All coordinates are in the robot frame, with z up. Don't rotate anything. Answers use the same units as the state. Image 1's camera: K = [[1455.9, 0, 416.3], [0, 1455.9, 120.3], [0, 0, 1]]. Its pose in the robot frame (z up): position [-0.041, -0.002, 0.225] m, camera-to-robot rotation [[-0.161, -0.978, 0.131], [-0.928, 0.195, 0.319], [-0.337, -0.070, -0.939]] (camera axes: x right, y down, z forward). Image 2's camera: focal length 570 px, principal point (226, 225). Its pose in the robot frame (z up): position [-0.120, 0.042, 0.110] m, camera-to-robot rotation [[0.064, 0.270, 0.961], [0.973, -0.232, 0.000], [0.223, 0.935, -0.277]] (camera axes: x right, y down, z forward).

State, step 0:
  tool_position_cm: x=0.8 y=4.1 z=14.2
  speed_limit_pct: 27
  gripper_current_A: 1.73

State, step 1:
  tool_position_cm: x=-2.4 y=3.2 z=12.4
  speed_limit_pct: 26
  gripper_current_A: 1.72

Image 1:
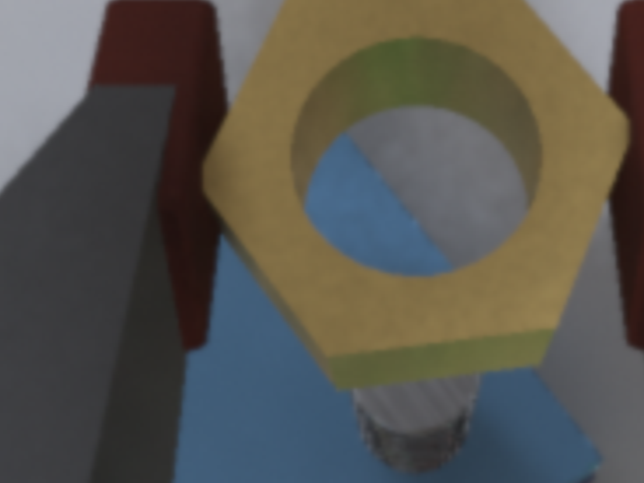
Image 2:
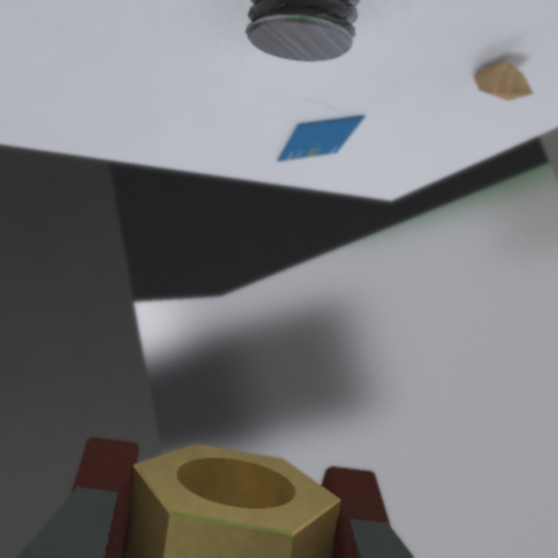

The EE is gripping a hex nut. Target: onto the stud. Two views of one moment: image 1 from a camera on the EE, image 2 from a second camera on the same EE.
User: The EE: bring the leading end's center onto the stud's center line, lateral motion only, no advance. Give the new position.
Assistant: x=-2.4 y=3.2 z=12.4
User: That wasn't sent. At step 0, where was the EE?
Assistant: x=0.8 y=4.1 z=14.2
